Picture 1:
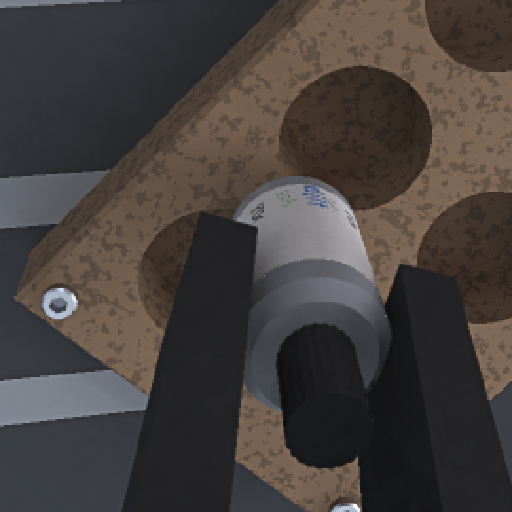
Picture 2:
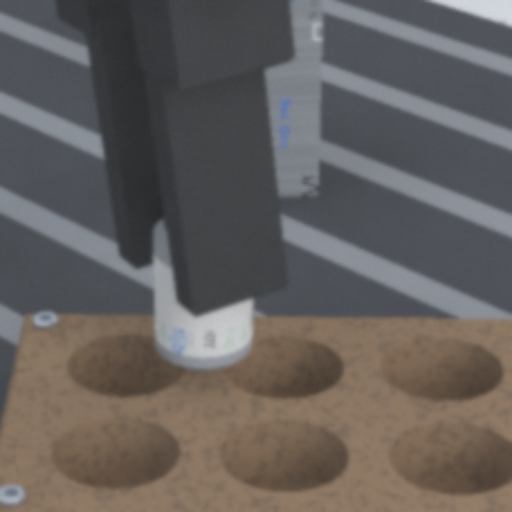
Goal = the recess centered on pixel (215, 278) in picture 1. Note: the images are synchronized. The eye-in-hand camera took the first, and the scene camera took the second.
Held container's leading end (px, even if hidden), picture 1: (291, 228)
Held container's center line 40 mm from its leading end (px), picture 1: (325, 411)
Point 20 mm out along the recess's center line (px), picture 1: (217, 359)
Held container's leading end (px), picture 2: (203, 351)
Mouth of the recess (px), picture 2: (126, 364)
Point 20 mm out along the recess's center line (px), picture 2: (124, 284)
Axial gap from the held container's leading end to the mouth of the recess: 4.3 mm
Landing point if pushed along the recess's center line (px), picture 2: (204, 368)
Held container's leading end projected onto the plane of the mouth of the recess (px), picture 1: (289, 214)

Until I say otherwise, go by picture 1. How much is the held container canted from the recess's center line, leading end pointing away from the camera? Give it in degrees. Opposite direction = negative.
0.0

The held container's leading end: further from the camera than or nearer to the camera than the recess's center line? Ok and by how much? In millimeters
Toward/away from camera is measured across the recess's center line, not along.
Nearer, 10.2 mm

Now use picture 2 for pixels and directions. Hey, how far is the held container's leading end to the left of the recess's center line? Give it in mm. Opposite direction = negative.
-16.7

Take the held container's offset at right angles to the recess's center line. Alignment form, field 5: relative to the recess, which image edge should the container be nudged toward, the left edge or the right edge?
Left edge
